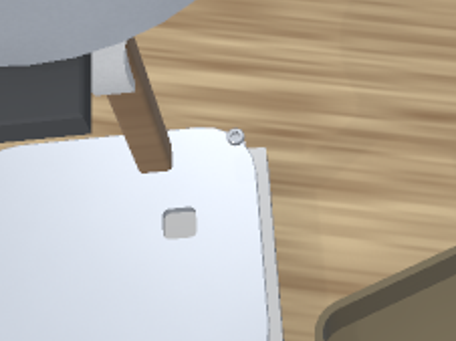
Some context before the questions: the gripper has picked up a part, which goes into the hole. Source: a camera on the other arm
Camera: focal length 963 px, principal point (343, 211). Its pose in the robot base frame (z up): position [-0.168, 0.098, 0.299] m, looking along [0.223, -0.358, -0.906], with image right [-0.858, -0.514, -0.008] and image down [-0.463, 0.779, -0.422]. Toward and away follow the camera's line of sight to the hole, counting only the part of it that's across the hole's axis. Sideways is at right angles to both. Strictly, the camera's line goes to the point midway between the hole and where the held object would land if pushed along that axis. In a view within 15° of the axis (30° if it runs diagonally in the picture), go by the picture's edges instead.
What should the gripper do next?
It's lined up and straight, so guide it straight in.

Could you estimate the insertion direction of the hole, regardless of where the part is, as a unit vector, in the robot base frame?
[0.00, 0.00, -1.00]

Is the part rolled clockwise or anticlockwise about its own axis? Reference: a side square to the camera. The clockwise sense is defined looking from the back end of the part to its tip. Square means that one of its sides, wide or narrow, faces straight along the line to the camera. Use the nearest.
clockwise
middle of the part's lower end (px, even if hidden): (155, 158)
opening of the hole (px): (179, 223)
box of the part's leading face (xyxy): [139, 143, 171, 173]
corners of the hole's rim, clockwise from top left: (162, 209), (195, 206), (197, 236), (163, 240)
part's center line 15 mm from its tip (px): (144, 129)
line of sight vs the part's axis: 30.6°
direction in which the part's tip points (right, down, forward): [0.01, 0.43, 0.90]
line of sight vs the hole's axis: 26.2°
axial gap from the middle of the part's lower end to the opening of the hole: 41 mm
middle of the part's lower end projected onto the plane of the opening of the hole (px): (180, 222)
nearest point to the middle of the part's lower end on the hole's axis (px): (154, 158)
